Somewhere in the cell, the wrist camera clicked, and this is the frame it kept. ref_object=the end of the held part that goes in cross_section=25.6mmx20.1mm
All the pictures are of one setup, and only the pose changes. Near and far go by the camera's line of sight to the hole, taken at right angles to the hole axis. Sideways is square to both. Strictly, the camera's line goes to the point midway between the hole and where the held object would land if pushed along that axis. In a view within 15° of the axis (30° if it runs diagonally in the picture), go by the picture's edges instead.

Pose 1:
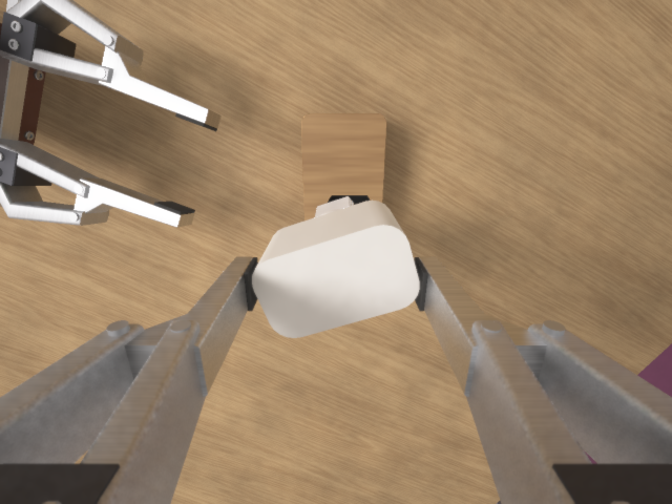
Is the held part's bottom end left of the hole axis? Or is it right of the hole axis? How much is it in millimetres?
Left, 9 mm

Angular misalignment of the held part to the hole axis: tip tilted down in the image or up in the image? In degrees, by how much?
0°

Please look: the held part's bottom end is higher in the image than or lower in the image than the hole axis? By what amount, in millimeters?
0 mm

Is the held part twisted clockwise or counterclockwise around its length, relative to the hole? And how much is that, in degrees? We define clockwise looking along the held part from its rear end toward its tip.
Counterclockwise, 18°

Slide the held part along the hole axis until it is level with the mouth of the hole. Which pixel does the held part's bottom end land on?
[335, 209]

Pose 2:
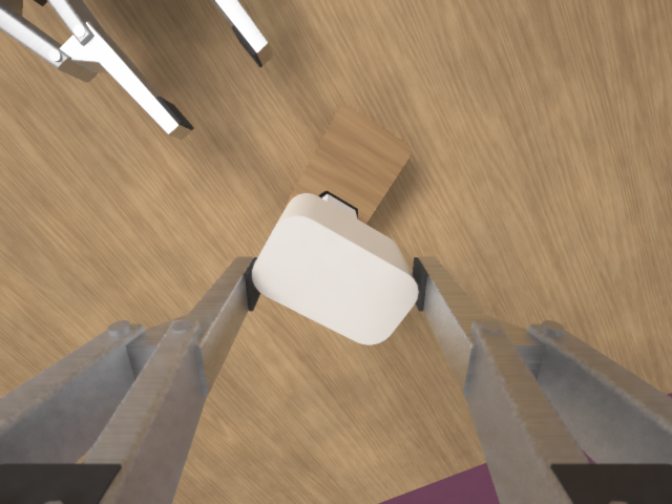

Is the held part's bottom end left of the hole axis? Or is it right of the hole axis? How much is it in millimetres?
Right, 1 mm

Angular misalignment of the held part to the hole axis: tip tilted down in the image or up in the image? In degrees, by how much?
0°

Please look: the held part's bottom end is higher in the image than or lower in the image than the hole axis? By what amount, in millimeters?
Higher, 1 mm

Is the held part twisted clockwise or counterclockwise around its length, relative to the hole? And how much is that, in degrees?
0°

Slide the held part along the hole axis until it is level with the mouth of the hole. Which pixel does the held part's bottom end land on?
[335, 211]

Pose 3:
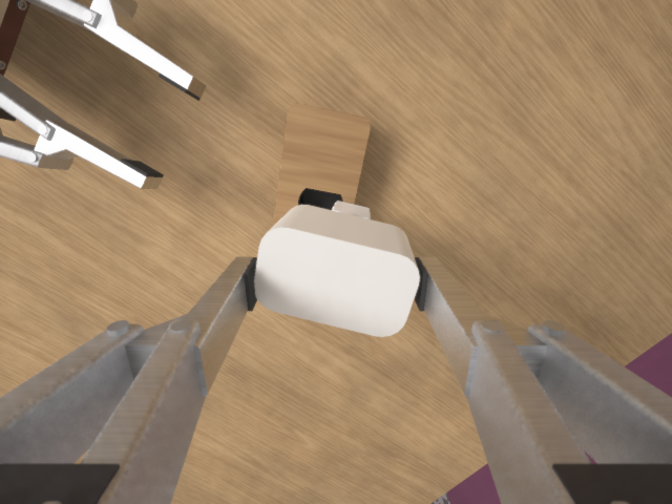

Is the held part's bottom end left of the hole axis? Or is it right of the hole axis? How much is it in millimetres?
Right, 20 mm

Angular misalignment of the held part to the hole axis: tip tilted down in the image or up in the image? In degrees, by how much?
Down, 1°

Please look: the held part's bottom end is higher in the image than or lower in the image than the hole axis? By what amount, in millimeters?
Lower, 4 mm

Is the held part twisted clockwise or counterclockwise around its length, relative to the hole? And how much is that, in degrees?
Clockwise, 1°

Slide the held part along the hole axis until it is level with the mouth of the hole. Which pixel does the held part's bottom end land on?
[350, 211]

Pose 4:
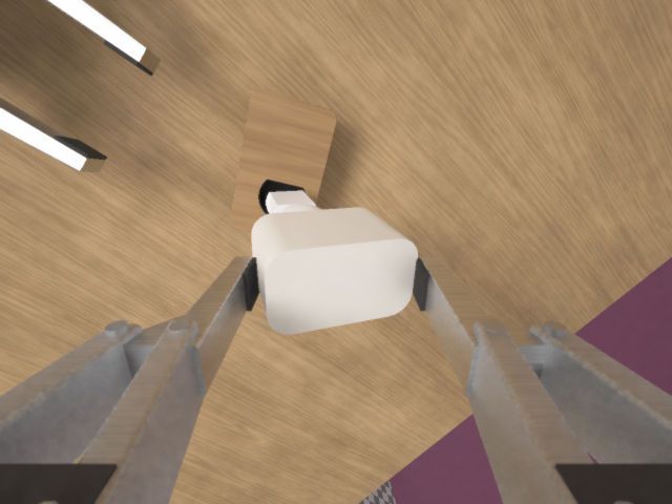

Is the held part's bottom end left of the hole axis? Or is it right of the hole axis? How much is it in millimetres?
Right, 2 mm

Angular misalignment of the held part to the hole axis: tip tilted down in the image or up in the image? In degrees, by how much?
Up, 3°

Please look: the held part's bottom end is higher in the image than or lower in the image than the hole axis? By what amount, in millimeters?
Lower, 1 mm

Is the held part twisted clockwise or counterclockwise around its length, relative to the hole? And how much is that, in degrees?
Counterclockwise, 13°

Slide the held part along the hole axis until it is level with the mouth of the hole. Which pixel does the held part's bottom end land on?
[286, 199]

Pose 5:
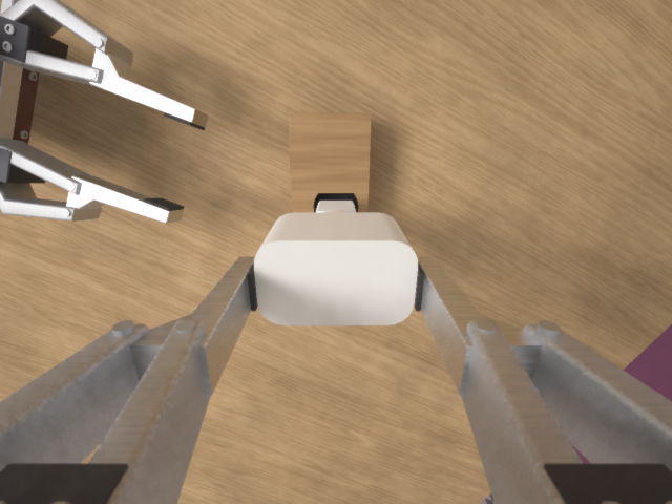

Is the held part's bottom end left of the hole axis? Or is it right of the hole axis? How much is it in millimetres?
0 mm

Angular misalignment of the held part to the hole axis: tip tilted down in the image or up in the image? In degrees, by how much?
0°

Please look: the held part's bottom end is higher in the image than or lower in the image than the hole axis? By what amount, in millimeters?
0 mm

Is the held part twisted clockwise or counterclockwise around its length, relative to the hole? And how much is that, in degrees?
0°

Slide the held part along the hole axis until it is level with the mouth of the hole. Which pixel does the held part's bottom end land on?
[336, 207]

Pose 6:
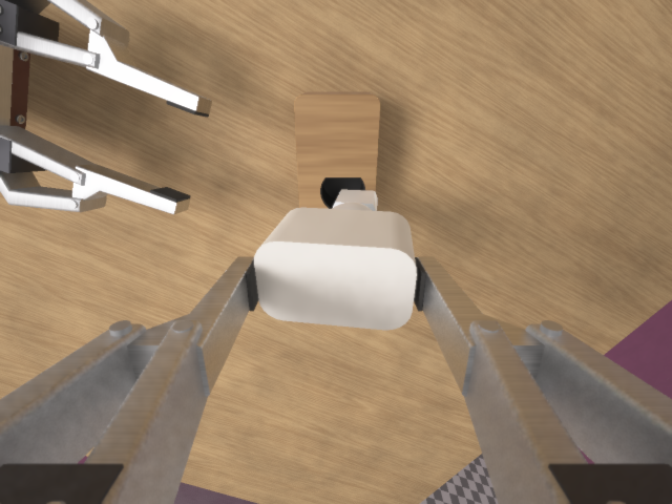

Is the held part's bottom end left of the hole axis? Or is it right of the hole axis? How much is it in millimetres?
Right, 9 mm

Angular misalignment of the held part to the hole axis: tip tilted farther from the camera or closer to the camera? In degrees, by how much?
Farther, 3°

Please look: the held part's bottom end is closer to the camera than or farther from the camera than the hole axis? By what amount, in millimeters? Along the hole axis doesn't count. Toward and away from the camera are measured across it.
Farther, 3 mm

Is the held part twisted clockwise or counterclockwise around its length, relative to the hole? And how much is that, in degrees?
0°

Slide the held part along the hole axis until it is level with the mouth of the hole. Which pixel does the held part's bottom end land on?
[356, 194]

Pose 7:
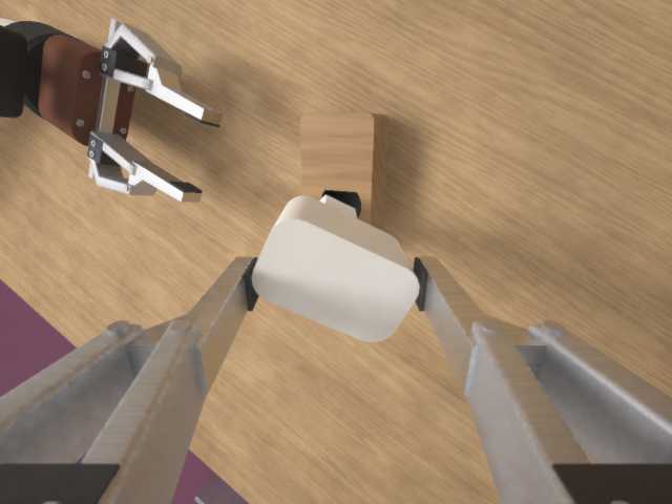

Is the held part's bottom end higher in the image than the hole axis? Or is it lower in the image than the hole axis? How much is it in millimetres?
Lower, 2 mm

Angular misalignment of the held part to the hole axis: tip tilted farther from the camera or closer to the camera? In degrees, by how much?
Farther, 20°

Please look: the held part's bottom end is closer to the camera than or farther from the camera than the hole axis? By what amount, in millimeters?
Closer, 2 mm

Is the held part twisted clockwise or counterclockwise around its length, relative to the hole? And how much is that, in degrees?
Clockwise, 26°

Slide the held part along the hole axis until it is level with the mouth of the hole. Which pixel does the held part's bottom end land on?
[344, 206]

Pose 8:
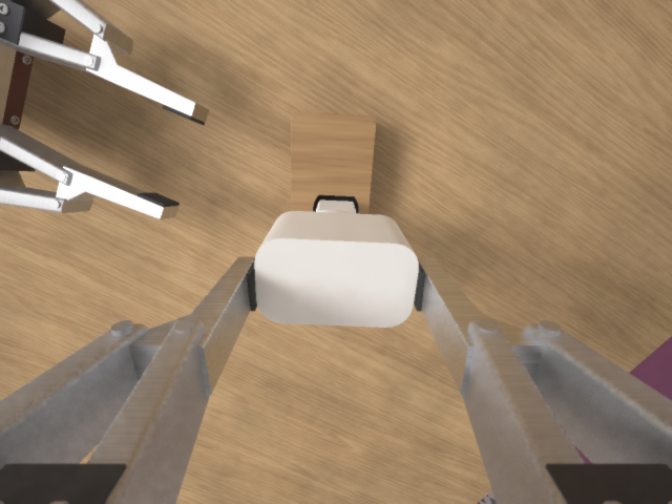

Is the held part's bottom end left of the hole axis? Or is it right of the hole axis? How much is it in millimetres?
0 mm

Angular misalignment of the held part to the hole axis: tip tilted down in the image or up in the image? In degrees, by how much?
0°

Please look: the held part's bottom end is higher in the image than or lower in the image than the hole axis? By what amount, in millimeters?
Higher, 1 mm

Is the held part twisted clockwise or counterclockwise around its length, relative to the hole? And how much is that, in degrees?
0°

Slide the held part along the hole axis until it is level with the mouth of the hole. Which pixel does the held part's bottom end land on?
[335, 209]
